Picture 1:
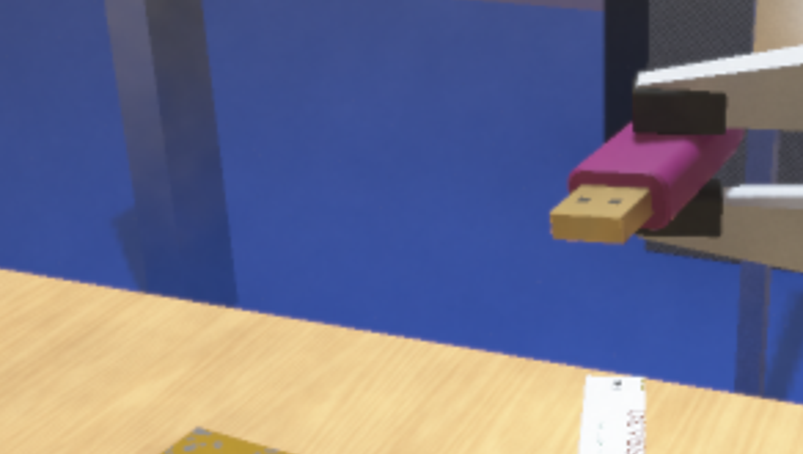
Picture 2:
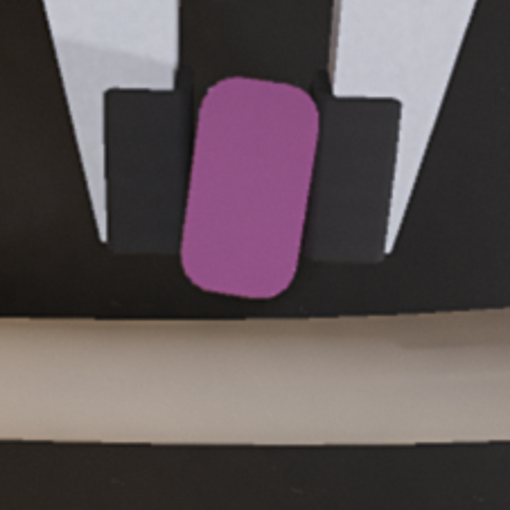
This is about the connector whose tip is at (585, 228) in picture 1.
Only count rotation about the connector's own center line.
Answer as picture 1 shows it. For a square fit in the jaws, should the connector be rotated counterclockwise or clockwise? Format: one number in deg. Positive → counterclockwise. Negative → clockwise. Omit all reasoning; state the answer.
-6
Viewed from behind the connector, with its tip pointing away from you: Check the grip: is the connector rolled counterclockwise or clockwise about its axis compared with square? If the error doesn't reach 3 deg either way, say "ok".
clockwise
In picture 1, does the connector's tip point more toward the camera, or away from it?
toward
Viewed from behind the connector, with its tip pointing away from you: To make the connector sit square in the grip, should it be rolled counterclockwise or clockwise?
counterclockwise
